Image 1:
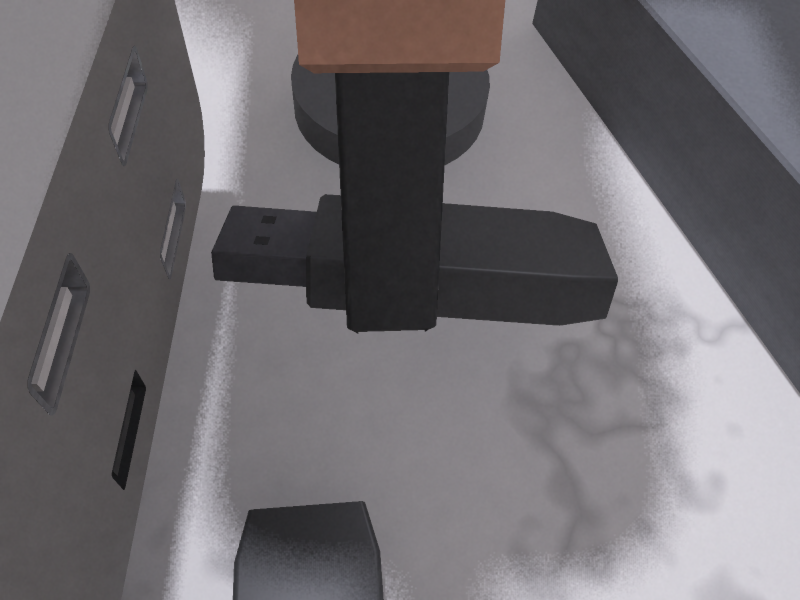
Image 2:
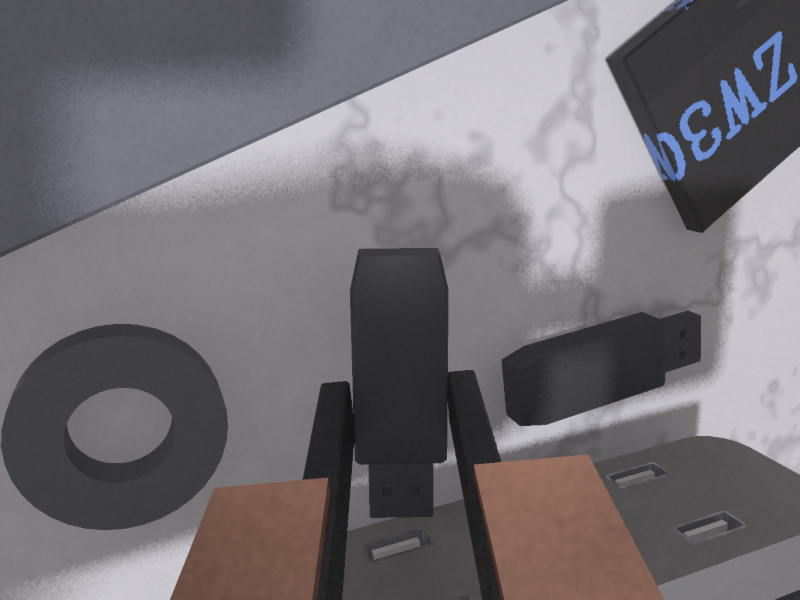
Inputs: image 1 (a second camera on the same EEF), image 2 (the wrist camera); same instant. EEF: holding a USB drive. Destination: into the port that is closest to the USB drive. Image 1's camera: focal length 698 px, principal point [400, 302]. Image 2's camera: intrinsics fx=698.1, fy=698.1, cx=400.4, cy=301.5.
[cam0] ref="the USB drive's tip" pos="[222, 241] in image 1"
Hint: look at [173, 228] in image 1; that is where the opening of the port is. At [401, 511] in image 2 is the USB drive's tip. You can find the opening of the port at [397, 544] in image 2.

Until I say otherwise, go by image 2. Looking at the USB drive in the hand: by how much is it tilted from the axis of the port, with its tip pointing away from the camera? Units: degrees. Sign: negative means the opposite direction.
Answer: -2
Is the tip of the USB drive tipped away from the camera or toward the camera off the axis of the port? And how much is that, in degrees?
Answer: 2° toward
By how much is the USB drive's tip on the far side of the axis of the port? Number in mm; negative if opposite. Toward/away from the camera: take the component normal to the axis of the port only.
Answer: 1.2
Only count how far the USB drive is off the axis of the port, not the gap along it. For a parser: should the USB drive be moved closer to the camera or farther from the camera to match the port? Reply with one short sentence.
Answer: It should be moved closer to the camera.
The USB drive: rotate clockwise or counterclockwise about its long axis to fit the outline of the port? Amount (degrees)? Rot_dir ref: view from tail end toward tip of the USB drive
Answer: 20° counterclockwise
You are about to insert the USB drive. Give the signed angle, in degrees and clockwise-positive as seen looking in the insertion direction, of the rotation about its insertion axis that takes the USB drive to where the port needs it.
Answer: -20°
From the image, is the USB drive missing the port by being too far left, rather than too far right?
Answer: No
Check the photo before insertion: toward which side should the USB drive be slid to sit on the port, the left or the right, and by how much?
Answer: The left, 1.1 mm
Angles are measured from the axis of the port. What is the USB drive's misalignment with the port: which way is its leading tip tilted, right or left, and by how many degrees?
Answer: Left, 3 degrees
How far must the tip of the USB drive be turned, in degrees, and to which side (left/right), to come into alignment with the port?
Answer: 3 degrees, right
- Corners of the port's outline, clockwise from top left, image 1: [177, 181], [184, 204], [169, 276], [160, 254]
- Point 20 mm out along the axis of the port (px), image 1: [325, 231]
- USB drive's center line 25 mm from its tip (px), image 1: [411, 255]
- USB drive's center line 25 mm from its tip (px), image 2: [399, 389]
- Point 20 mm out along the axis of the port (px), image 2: [391, 452]
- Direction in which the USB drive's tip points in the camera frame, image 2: [0.01, 0.97, 0.26]
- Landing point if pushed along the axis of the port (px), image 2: [402, 540]
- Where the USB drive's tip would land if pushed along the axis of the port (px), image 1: [172, 240]
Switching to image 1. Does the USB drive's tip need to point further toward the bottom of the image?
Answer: Yes
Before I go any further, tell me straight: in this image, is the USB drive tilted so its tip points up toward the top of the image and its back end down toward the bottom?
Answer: Yes
